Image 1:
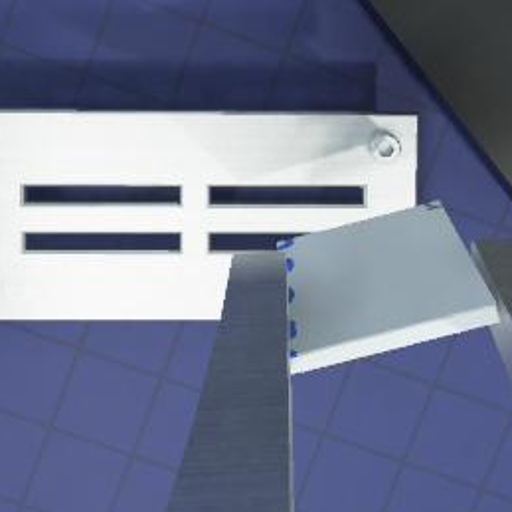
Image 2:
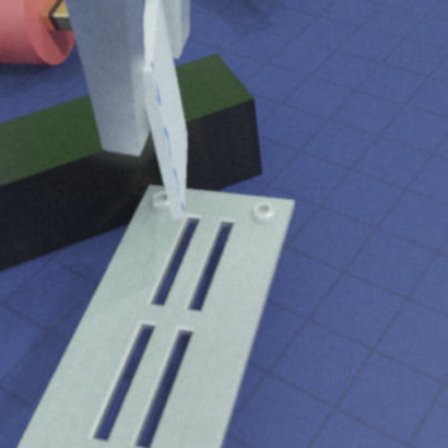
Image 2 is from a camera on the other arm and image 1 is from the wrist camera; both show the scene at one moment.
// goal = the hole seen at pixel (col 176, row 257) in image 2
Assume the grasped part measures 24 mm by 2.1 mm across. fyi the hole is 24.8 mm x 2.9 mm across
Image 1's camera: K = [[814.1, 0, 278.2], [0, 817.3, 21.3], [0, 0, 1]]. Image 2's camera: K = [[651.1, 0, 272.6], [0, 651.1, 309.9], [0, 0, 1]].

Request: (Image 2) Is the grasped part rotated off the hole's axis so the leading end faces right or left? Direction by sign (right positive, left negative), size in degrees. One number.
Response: -1

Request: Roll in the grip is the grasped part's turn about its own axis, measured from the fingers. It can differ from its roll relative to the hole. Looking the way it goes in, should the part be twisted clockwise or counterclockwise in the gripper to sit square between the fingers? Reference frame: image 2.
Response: It should be twisted clockwise in the gripper.

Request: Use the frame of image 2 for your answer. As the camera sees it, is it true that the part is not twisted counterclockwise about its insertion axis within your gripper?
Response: No

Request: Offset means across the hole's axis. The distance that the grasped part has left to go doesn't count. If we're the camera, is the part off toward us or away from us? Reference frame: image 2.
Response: away from us

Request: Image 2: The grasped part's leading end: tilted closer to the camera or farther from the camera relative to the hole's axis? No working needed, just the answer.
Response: Farther

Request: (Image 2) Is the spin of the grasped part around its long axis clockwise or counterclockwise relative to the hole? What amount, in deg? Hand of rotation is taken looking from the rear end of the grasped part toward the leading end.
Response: Counterclockwise, 16°

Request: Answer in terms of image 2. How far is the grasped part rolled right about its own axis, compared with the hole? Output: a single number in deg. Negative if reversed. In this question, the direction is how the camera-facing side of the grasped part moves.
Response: 16
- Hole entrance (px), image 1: (287, 196)
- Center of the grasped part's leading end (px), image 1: (359, 227)
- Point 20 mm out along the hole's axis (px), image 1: (292, 240)
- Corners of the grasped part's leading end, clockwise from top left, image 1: (277, 241), (438, 199), (442, 213), (280, 255)
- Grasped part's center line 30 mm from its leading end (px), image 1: (385, 332)
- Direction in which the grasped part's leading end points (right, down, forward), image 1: [0.01, -0.12, 0.99]
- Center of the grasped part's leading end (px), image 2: (180, 175)
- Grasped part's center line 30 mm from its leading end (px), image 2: (151, 37)
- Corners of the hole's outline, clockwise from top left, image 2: (187, 215), (199, 216), (163, 304), (149, 302)
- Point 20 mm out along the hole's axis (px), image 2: (155, 183)
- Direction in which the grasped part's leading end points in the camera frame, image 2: [0.04, 0.58, 0.81]
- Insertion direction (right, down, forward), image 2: [0.07, 0.61, 0.79]
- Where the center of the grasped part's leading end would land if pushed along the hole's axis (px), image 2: (191, 224)
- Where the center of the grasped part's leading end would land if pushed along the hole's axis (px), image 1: (348, 198)

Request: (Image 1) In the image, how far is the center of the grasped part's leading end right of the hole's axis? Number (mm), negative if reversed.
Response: 10

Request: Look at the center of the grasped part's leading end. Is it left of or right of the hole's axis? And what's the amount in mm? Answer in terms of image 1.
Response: Right, 10 mm
